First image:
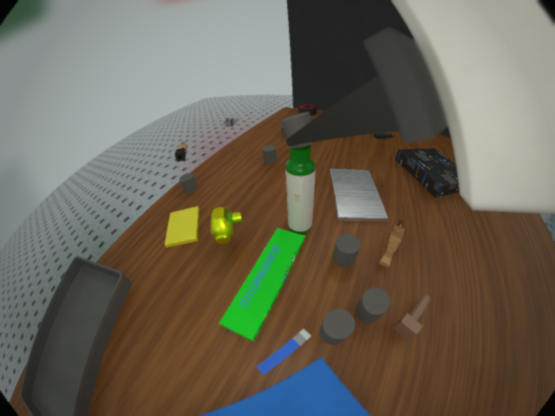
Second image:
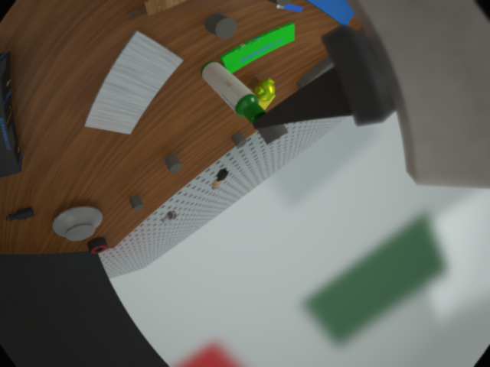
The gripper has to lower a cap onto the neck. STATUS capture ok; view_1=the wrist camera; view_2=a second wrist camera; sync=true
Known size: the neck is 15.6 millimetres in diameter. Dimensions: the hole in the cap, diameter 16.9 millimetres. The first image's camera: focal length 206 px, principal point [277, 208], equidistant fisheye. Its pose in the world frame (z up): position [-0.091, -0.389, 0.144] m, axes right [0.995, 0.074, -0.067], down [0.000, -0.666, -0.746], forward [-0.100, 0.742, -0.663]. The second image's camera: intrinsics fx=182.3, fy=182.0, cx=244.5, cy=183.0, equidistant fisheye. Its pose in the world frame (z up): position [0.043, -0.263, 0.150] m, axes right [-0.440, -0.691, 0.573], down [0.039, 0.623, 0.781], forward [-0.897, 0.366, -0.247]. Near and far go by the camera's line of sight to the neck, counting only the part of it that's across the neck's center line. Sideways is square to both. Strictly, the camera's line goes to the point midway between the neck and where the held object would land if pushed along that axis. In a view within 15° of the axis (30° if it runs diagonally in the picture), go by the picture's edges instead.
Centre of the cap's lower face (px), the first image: [303, 143]
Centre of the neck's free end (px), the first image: [300, 145]
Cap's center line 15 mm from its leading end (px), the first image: [297, 122]
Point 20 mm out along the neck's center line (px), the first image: [299, 119]
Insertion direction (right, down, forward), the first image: [0.07, 0.75, 0.66]
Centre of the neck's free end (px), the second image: [259, 118]
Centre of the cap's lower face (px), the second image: [263, 117]
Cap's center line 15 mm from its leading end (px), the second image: [274, 133]
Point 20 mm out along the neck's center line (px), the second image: [275, 135]
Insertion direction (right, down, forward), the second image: [-0.57, -0.78, 0.25]
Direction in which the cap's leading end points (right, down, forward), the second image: [-0.54, -0.84, -0.10]
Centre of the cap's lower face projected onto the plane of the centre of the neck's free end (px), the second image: [261, 114]
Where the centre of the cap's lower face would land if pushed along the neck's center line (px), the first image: [304, 147]
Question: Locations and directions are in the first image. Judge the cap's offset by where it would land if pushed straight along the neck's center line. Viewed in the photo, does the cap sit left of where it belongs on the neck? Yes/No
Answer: No
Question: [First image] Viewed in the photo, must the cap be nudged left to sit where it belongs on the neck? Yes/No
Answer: Yes
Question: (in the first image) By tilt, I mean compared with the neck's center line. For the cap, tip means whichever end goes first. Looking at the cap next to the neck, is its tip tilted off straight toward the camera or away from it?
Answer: Its tip is tilted off toward the camera.
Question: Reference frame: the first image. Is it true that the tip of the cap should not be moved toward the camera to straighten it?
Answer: Yes
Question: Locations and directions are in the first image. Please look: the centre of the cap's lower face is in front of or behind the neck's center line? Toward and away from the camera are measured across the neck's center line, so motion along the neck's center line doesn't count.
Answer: In front
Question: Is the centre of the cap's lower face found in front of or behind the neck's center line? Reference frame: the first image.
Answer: In front
